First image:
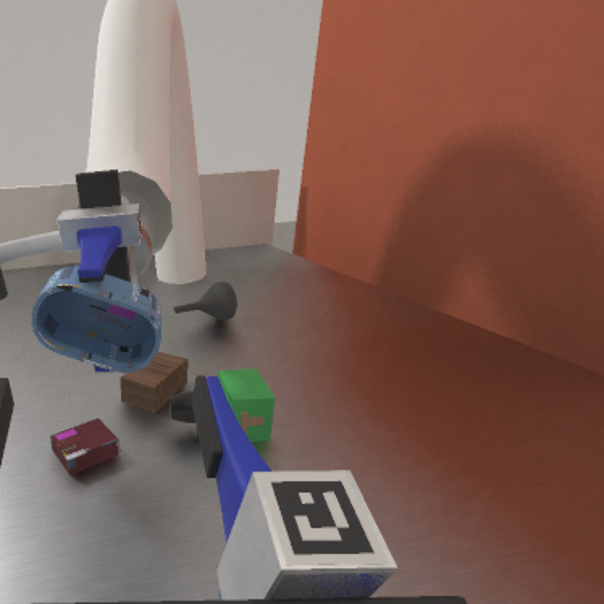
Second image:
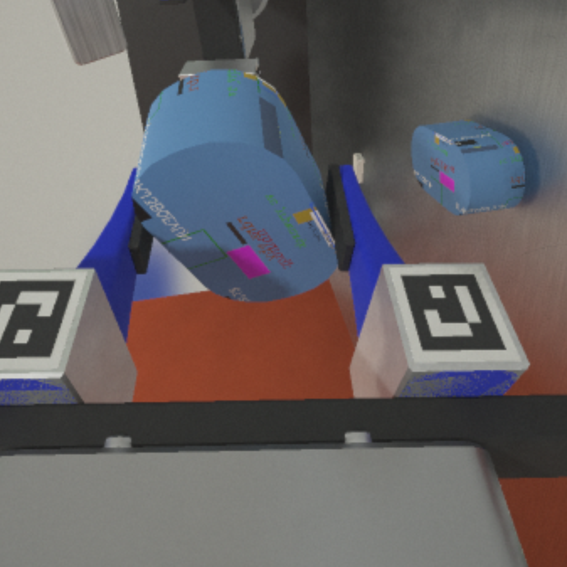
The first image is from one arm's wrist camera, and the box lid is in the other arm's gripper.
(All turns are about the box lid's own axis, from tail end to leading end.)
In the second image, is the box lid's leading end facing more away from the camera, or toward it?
away
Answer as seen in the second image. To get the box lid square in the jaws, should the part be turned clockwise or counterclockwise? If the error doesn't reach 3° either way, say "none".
clockwise
